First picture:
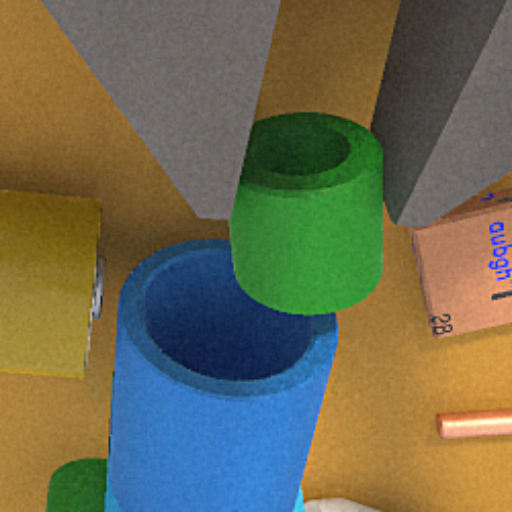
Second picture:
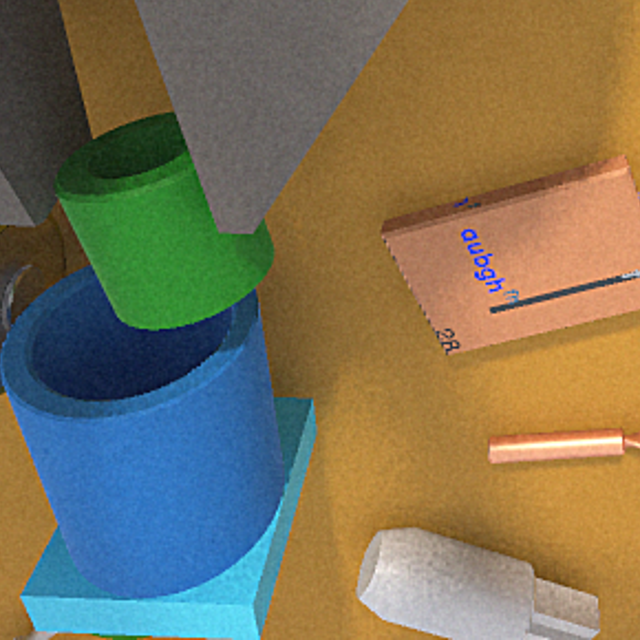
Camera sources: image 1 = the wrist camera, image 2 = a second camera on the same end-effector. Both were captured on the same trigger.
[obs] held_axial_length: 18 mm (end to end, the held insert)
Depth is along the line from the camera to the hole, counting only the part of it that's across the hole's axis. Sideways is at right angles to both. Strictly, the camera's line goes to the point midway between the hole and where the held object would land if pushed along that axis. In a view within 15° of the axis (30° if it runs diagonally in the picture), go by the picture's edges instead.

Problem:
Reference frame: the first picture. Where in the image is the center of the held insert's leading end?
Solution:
(306, 263)
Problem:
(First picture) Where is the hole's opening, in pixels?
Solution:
(227, 308)
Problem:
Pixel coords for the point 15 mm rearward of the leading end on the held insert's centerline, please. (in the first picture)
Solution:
(301, 169)
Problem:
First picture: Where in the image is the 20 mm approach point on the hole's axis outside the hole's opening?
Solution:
(245, 194)
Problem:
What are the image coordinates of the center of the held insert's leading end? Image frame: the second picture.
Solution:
(196, 273)
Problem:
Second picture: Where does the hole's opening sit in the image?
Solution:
(134, 322)
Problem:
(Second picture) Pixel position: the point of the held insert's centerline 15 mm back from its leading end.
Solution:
(153, 172)
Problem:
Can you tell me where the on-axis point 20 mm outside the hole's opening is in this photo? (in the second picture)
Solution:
(102, 199)
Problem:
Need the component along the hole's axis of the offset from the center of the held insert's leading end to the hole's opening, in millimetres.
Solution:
9.4 mm
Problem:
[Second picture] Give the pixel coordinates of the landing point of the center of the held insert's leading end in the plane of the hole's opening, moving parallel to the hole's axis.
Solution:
(207, 328)
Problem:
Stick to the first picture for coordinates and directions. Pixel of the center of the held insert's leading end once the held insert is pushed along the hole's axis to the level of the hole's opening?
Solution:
(295, 314)
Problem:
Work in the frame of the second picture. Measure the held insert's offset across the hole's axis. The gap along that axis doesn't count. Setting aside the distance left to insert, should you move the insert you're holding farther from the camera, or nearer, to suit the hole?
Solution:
Farther
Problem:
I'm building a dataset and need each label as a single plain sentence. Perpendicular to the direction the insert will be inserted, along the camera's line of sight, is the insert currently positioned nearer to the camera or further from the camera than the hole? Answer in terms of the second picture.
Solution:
It is positioned nearer to the camera.
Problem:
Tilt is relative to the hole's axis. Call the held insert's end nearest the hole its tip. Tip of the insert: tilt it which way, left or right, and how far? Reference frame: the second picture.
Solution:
9° to the left
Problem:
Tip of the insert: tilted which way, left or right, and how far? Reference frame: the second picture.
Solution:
9° to the right
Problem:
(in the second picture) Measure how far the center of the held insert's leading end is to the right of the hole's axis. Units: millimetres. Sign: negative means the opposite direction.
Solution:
+8.1
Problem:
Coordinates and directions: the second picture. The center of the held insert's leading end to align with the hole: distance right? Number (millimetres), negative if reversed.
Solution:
-8.1
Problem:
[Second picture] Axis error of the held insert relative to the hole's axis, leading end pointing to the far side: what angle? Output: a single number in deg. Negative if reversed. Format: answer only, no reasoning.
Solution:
-8
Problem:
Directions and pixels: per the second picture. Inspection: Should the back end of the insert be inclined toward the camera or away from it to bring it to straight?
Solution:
The back end should be inclined 8° toward the camera.
